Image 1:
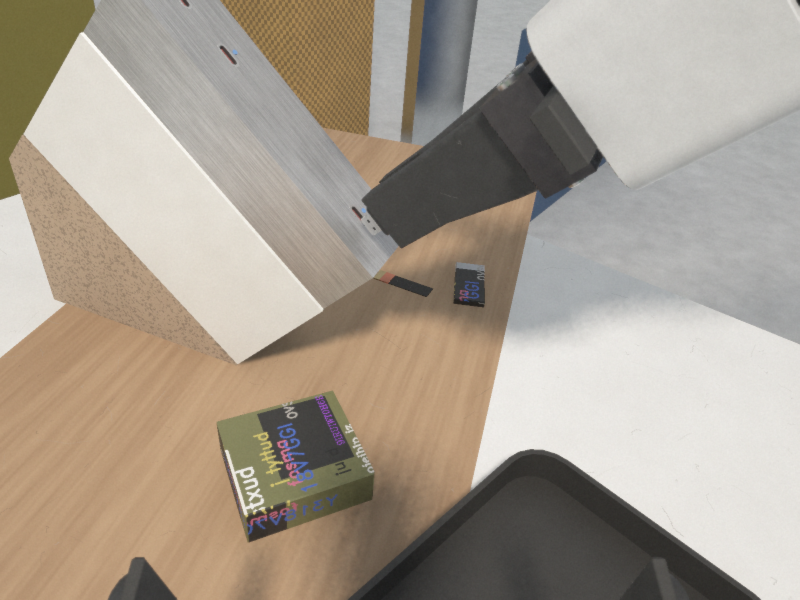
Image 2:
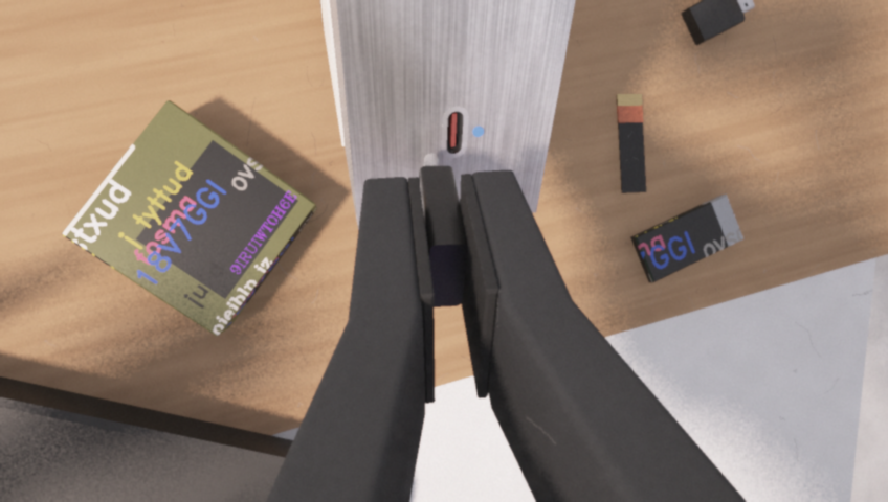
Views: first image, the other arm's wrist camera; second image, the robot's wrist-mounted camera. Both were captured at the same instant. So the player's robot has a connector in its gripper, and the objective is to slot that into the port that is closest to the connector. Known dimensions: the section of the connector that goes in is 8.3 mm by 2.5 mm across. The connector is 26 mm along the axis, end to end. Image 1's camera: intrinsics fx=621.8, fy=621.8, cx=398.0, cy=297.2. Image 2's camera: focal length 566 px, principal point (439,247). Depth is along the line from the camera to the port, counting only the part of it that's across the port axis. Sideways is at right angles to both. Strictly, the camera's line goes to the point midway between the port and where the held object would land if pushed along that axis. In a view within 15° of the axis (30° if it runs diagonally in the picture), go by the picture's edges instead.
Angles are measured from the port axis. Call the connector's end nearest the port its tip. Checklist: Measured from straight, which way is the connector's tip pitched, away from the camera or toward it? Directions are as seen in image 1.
The tip is pitched 6° away from the camera.
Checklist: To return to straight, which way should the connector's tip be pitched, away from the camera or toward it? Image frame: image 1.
The tip should be pitched 6° toward the camera.
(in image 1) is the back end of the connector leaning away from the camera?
no
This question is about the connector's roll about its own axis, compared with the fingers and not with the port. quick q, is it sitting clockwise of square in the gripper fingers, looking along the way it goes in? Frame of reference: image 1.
yes
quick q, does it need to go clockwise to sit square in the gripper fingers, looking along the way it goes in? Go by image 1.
no
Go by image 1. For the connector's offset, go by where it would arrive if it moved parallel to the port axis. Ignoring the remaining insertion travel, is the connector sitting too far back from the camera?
No.
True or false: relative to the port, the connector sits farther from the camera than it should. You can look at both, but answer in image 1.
False
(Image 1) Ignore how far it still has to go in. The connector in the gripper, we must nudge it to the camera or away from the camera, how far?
Away from the camera, 4 mm.
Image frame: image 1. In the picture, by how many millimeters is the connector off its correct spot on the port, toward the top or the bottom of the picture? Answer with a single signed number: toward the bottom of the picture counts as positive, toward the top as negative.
+6 mm
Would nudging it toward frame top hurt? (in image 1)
No
